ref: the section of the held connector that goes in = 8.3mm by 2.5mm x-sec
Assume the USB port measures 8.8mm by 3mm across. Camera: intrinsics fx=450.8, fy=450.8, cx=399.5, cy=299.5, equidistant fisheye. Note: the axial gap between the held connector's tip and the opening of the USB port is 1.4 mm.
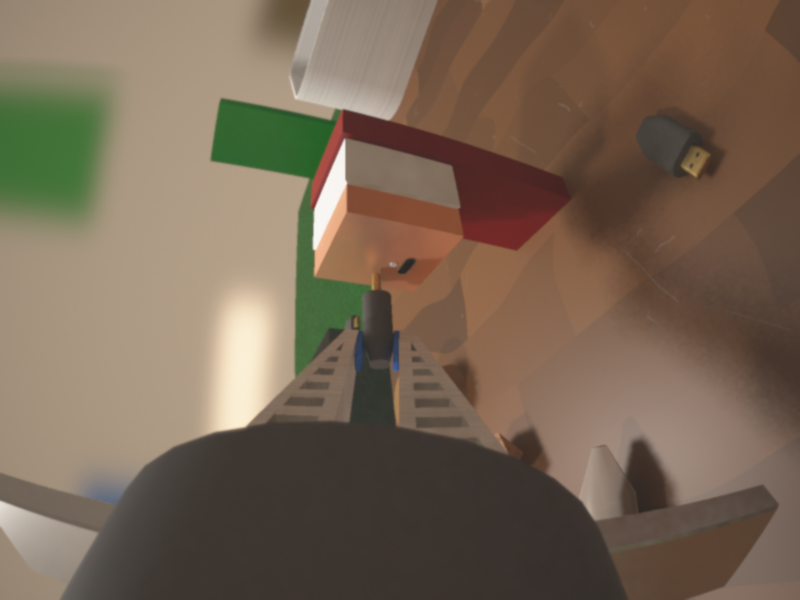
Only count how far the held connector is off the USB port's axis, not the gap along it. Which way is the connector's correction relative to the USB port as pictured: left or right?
Right
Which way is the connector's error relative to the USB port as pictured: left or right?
Left
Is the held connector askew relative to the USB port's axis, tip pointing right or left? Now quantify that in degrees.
Right, 1.4 degrees
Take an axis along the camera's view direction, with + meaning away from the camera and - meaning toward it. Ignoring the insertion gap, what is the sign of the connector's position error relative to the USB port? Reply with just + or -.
+
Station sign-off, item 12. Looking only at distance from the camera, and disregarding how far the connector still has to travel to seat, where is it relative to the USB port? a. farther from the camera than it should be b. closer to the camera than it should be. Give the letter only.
a
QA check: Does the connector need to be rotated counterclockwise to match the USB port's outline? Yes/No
No
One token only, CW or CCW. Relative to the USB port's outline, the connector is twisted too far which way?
CCW
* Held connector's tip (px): (376, 278)
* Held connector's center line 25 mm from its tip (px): (379, 358)
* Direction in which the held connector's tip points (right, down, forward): [-0.06, -0.91, 0.42]
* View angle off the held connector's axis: 62.3 degrees
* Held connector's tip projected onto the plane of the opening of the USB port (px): (376, 275)
